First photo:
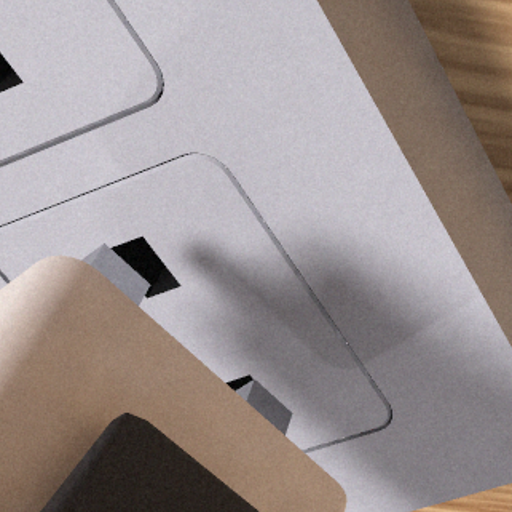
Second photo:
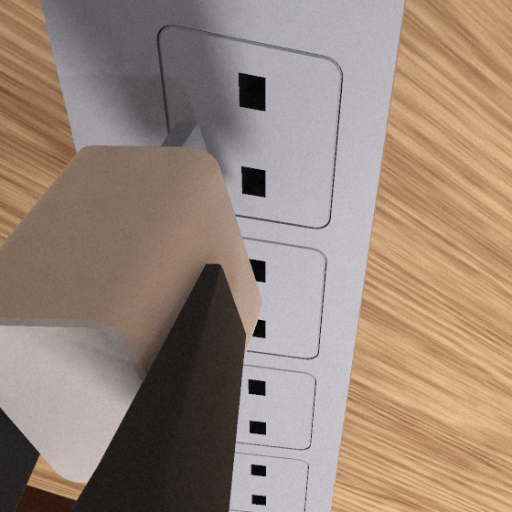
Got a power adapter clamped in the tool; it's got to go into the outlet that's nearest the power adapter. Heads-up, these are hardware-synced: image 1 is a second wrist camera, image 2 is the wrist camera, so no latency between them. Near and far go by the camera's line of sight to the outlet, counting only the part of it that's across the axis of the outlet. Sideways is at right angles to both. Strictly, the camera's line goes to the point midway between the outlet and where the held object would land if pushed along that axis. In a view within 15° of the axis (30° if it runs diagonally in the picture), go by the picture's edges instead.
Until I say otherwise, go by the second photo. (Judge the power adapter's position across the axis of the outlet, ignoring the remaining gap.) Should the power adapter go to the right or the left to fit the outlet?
It should go to the right.
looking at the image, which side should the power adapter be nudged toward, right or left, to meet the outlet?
right
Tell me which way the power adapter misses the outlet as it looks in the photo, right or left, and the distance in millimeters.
Left, 4.2 millimeters
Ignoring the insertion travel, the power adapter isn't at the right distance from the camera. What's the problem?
It's too far from the camera.
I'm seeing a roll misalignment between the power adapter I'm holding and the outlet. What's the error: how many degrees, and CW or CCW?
12° CCW
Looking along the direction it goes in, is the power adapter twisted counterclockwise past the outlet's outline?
Yes.
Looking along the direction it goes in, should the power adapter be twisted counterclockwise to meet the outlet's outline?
No.
